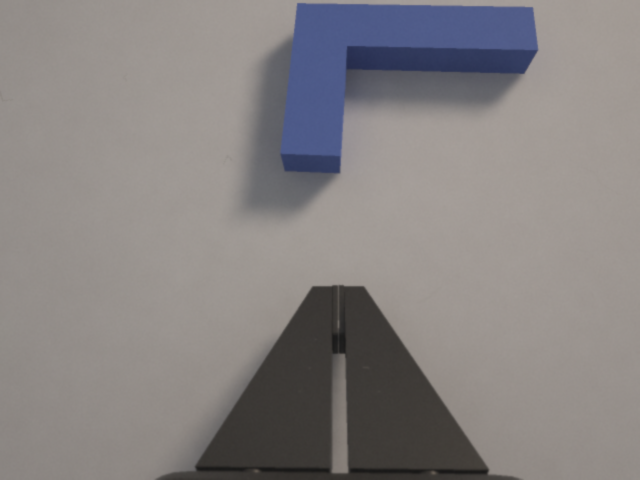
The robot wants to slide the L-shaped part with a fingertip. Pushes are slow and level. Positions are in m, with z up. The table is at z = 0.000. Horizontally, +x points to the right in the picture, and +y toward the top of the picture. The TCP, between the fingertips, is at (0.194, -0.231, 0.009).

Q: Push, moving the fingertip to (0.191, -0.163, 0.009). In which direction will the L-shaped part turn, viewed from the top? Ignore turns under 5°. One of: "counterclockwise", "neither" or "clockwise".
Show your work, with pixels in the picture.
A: The push goes from (338, 294) to (326, 131).
In the picture, it goes mostly up.
The center of mass is at (379, 61).
The push's line passes left of the center of mass.
Pushing up, left of the center of mass, turns it clockwise.
Answer: clockwise

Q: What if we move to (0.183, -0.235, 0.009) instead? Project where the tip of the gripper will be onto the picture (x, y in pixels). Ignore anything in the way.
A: (306, 305)
